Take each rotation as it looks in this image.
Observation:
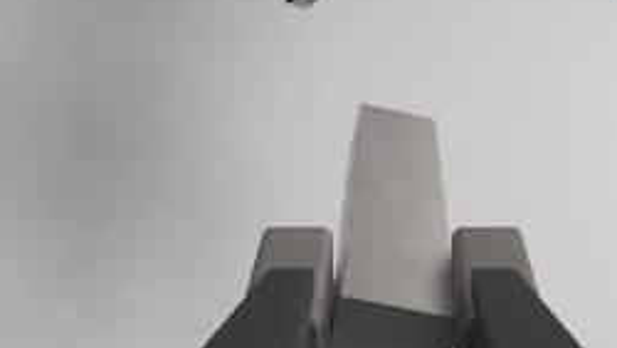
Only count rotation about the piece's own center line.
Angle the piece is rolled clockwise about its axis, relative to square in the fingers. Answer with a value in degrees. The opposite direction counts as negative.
13
